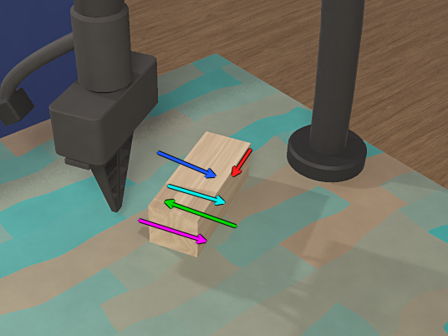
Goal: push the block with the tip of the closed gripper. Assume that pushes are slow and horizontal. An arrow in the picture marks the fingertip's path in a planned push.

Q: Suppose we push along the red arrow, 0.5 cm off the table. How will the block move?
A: It slides along with almost no turn.
